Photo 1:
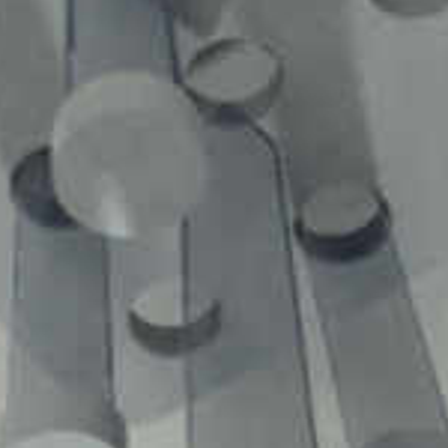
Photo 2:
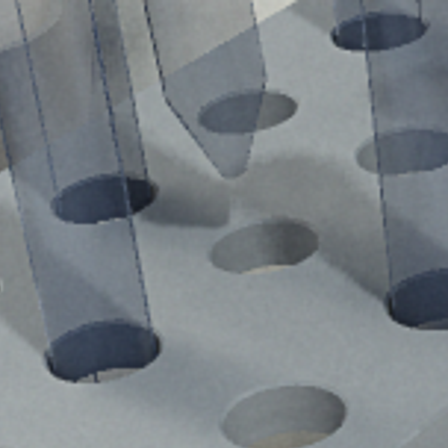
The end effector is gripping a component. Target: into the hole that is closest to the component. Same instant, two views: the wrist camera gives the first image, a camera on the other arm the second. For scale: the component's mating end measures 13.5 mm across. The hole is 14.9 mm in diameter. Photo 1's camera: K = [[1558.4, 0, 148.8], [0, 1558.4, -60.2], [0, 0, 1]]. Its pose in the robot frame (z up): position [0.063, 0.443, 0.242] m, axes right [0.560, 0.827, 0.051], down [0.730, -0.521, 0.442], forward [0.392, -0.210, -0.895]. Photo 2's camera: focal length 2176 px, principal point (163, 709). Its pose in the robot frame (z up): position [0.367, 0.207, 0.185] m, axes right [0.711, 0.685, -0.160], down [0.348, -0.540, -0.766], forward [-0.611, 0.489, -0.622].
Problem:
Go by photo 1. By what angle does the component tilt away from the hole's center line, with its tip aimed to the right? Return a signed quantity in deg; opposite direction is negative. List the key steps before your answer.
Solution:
Tip at (225, 113)
50 mm back along its center line: (244, 358)
If it were straight, that would be at (267, 357)
The difference has a component of 22.8 px to the left
At about 9.02 px/mm, that's 22.8 / 9.02 = 2.5 mm
Its rear end leans asin(2.5 / 50) = 3° that way, so its tip points to the right
Answer: 3
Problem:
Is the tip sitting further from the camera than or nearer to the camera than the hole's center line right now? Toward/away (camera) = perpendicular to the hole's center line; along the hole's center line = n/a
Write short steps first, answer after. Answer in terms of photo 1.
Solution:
Photo 1: tip at (225, 113), hole at (234, 84)
Photo 2: tip at (233, 172), hole at (263, 244)
Let g be the gap along the axis, d the offset away from photo 1's camera, and s the offset to the right in photo 1
s ≈ -2.0 mm
In photo 1 it looks 3.7 mm out along the axis: 0.53 g + 0.85 d + 0.01 s = 3.7
In photo 2 it looks 10.0 mm out along the axis: 0.89 g - 0.43 d + 0.16 s = 10.0
Solving: g = 10.5 mm, d = -2.2 mm
Answer: nearer
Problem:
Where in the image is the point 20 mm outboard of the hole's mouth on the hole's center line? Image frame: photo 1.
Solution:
(248, 162)
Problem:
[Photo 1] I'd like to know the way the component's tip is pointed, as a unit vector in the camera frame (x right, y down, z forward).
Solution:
[0.00, -0.44, 0.90]
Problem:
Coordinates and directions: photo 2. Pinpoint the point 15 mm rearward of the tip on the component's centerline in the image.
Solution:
(211, 66)
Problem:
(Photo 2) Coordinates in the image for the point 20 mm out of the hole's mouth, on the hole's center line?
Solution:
(243, 106)
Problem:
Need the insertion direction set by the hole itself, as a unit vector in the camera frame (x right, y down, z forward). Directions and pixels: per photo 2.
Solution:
[0.16, 0.77, 0.62]
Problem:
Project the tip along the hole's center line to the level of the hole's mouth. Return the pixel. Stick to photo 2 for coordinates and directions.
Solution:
(244, 243)
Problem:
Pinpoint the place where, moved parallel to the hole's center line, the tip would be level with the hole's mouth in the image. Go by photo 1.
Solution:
(218, 73)
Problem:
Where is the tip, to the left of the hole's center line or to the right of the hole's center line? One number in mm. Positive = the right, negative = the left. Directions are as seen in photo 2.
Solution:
-2.6
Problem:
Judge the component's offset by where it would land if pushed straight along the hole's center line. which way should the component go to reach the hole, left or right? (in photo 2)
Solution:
right
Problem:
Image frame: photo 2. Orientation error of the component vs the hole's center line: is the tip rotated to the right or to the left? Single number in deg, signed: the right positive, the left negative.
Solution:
3
